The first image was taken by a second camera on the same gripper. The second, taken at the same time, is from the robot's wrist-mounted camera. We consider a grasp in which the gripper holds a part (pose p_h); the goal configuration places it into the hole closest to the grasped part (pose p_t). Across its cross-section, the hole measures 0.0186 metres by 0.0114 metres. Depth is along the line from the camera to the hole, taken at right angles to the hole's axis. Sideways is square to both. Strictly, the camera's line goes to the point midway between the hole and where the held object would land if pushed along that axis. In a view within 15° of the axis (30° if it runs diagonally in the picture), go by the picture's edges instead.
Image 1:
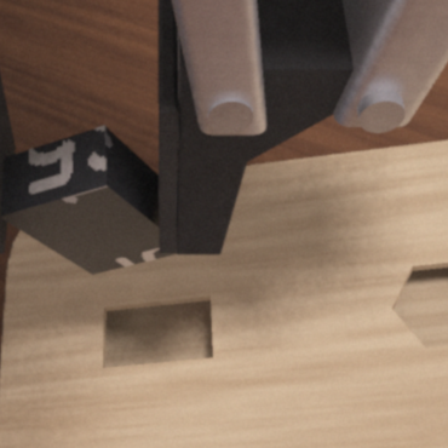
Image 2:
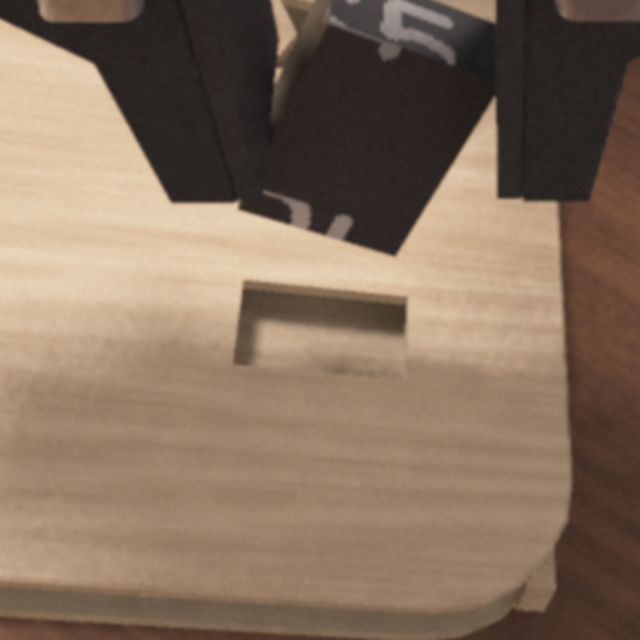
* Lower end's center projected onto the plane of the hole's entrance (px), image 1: [171, 313]
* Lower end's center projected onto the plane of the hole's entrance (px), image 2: [298, 351]

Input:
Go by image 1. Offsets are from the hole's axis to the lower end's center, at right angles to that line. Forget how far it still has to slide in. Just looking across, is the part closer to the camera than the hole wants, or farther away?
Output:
farther away

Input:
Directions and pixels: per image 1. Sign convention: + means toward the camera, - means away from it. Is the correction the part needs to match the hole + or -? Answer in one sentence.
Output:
The correction is +.

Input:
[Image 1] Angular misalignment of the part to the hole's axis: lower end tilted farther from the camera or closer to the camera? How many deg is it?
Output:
Farther, 1°
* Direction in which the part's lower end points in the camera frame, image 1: [0.44, 0.29, 0.85]
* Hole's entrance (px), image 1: [157, 331]
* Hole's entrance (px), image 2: [323, 329]

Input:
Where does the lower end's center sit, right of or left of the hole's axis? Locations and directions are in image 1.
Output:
Right
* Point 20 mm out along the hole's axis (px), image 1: [129, 276]
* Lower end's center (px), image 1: [138, 237]

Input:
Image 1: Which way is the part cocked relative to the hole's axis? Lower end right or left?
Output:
Right

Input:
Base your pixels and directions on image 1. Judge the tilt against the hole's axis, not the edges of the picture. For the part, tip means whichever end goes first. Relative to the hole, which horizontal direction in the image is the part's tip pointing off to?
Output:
Right
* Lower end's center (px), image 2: [319, 203]
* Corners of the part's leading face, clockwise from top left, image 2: [244, 149], [395, 197], [395, 257], [237, 210]
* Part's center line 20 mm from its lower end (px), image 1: [63, 181]
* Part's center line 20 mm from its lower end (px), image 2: [404, 47]
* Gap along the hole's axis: 25.5 mm
